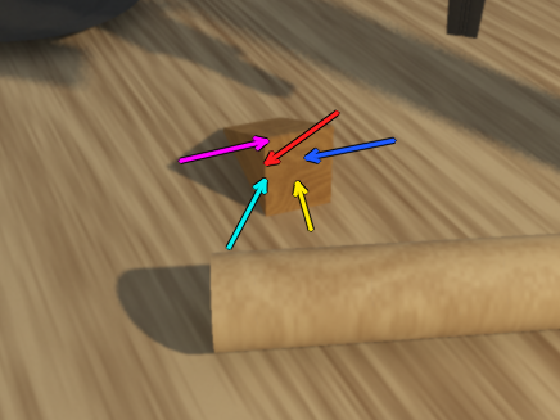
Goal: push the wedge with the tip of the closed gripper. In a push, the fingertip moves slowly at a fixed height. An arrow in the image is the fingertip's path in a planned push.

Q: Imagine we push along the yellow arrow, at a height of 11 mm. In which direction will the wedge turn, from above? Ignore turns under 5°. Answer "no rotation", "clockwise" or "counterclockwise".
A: no rotation
